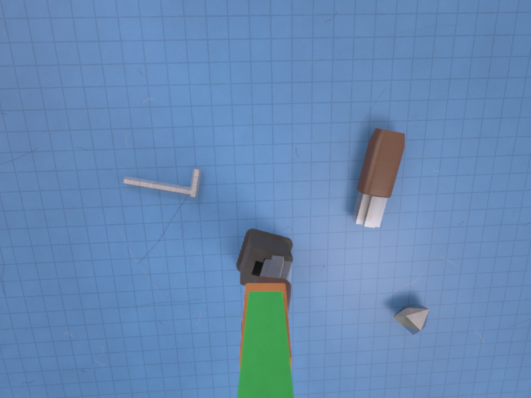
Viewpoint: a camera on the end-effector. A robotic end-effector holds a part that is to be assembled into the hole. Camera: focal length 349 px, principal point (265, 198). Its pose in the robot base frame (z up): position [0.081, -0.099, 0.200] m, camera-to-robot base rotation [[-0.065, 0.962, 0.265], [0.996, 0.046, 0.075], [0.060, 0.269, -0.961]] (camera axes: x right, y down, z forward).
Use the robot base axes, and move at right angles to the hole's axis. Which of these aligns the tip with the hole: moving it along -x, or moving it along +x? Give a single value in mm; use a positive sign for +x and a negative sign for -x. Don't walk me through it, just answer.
4
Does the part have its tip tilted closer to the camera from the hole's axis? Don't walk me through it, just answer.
yes
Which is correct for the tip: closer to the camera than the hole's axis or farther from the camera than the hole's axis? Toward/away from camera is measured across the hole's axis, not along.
closer
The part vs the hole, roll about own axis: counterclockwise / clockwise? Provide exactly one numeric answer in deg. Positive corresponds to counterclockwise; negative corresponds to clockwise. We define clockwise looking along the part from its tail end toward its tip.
17
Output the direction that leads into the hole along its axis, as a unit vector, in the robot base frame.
[0.00, 0.00, -1.00]
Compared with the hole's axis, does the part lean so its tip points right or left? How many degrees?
right, 15°
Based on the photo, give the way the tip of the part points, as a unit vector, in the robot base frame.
[-0.17, 0.22, -0.96]
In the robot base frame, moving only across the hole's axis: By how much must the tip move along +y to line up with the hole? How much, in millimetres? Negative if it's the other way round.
-5
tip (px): (278, 266)
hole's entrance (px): (266, 270)
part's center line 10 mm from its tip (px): (274, 280)
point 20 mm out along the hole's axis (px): (269, 294)
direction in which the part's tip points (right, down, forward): [0.17, -0.41, 0.90]
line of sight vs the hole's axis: 28°
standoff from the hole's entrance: 3 mm
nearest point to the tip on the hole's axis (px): (266, 274)
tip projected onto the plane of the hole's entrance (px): (277, 263)
